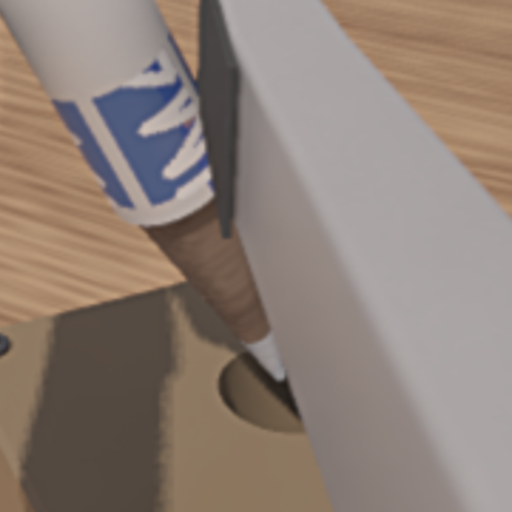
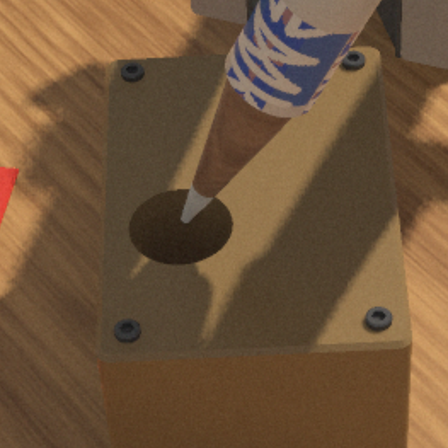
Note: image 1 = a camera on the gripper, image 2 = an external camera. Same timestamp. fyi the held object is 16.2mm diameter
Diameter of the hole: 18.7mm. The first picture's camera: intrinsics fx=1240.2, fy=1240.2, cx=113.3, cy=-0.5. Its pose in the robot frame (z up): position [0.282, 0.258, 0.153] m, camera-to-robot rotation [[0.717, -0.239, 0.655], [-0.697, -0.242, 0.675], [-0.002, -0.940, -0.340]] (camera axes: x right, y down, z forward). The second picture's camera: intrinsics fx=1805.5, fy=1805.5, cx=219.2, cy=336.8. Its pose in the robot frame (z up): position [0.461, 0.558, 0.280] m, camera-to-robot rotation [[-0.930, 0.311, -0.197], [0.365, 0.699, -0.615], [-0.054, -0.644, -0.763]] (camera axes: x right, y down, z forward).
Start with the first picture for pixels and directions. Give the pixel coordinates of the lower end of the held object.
(279, 375)
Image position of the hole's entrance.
(286, 387)
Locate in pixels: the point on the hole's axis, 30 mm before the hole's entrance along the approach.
(297, 192)
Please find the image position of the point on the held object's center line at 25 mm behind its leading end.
(208, 245)
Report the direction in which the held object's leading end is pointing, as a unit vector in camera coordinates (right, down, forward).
[0.42, 0.79, 0.44]
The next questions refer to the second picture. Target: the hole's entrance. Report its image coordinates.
(180, 226)
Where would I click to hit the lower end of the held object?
(185, 219)
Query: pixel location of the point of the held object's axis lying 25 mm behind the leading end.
(241, 127)
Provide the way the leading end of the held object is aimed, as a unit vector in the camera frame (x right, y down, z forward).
[-0.39, 0.57, 0.72]
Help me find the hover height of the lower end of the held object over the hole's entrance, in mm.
2
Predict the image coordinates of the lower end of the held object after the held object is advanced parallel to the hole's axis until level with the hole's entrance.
(185, 227)
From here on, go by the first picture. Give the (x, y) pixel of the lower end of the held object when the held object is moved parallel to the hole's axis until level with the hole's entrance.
(279, 387)
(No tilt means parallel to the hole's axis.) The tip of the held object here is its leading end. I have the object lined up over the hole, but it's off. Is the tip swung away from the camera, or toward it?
Away from the camera.
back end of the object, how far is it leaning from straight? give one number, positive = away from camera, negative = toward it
-13°
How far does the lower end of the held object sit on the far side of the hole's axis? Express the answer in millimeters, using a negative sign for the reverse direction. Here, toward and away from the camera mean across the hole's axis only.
0
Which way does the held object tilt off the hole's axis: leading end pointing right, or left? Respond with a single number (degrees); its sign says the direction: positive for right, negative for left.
23
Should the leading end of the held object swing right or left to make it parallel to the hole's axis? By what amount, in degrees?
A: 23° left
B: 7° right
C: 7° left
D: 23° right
A
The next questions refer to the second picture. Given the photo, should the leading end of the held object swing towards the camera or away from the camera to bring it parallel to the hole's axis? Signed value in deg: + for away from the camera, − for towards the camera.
-4
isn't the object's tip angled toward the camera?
no
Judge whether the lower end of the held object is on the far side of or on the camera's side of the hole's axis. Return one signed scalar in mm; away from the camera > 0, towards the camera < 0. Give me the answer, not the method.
0
